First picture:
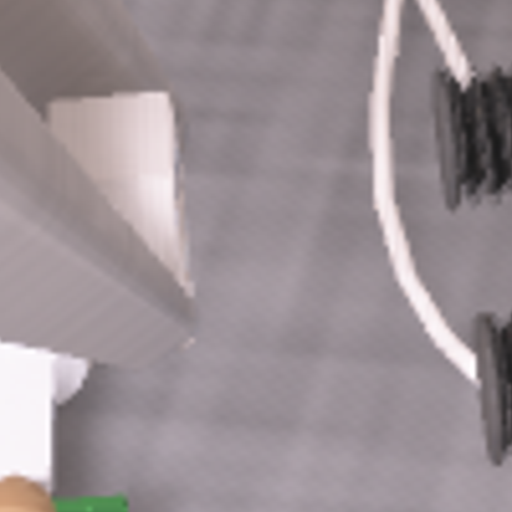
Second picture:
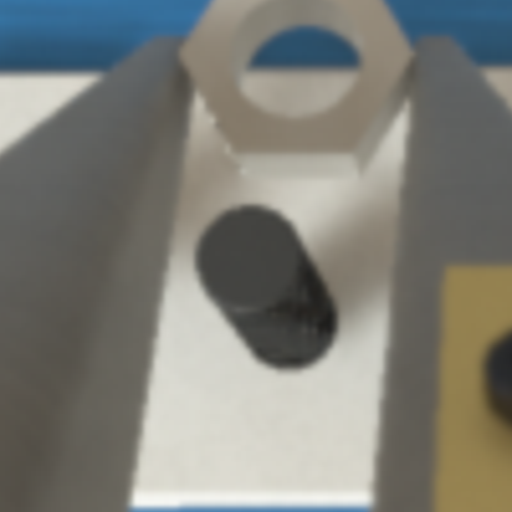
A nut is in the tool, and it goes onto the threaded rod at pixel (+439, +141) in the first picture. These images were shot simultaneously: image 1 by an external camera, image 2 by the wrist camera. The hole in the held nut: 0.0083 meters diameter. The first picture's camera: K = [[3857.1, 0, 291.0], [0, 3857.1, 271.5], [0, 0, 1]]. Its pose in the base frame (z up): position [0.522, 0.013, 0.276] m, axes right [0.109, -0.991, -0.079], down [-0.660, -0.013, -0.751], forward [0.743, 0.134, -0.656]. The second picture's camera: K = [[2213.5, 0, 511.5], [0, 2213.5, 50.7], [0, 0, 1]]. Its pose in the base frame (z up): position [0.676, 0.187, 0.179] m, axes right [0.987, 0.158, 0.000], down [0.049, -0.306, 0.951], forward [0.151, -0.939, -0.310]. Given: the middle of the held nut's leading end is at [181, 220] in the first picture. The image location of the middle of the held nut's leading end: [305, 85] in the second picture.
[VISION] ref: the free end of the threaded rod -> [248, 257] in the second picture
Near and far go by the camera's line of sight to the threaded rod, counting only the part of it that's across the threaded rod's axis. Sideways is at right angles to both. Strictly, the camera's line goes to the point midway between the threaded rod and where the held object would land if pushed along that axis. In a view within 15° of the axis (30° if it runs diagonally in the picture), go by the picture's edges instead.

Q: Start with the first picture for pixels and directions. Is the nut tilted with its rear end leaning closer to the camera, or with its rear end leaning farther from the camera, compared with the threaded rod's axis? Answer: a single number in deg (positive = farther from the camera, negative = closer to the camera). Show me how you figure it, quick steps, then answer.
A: If it were straight, the nut would be seen about 91° from end-on
It's seen about 92° from end-on
Its rear end leans 92 - 91 = 1° farther from the camera, so its leading end points closer to the camera
Answer: +1
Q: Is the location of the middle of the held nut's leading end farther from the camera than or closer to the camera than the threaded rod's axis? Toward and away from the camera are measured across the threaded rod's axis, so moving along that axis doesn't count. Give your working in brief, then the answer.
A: The first picture: leading end at [181, 220], threaded rod at [439, 141]
The second picture: leading end at [305, 85], threaded rod at [248, 257]
Let g be the gap along the axis, d the offset away from the first picture's camera, and s the offset downward in the first picture
s ≈ 2.8 mm
In the first picture it looks 14.9 mm out along the axis: 1.0 g + 0.05 d = 14.9
In the second picture it looks 9.2 mm across the axis (right is positive): 0.99 d - 0.1 s = 9.2
Solving: g = 14.4 mm, d = 9.6 mm
Answer: Farther
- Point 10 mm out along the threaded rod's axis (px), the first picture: [255, 161]
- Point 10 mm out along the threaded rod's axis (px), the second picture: [226, 223]
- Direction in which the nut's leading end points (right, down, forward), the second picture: [0.00, 0.31, 0.95]
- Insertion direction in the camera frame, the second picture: [0.03, 0.31, 0.95]
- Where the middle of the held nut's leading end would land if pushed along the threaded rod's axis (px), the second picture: [329, 144]
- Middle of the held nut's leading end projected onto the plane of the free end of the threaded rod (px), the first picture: [437, 192]
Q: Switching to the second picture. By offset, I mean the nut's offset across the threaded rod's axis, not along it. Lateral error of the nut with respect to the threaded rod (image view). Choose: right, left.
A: Right
